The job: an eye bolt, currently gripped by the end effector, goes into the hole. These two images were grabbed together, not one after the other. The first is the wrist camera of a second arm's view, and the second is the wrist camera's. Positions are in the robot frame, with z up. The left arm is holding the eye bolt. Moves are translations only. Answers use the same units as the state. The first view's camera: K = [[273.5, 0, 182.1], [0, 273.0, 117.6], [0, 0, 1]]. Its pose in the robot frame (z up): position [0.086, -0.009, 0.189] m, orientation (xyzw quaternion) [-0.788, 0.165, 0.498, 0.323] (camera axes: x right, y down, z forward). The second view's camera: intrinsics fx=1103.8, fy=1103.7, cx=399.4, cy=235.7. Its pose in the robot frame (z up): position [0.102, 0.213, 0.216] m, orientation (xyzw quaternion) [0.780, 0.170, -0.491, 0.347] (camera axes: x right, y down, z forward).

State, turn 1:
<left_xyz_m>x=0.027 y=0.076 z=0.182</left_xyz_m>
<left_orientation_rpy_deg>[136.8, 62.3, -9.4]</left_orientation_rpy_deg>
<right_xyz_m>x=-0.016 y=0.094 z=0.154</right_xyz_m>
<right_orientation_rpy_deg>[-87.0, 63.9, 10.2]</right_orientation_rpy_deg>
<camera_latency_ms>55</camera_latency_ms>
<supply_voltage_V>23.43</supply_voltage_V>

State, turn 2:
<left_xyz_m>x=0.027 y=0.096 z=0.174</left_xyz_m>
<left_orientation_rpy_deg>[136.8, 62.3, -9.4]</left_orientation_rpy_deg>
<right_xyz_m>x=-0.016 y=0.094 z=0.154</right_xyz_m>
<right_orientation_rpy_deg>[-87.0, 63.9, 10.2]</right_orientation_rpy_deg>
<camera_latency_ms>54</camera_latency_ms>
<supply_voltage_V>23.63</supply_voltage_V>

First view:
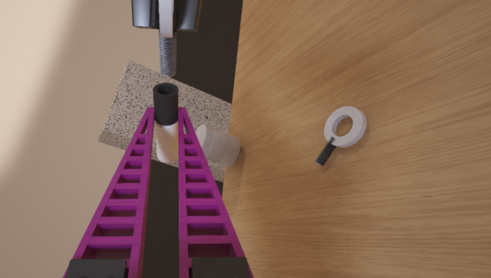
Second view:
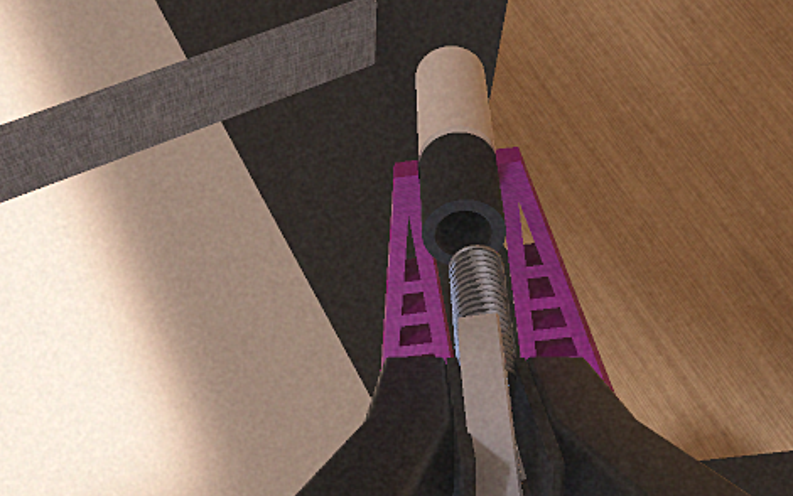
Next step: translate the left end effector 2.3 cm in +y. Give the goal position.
x=0.027 y=0.119 z=0.174
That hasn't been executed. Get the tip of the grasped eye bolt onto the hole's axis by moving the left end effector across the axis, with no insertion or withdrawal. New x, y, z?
x=0.027 y=0.095 z=0.175
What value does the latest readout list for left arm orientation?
[136.8, 62.3, -9.4]
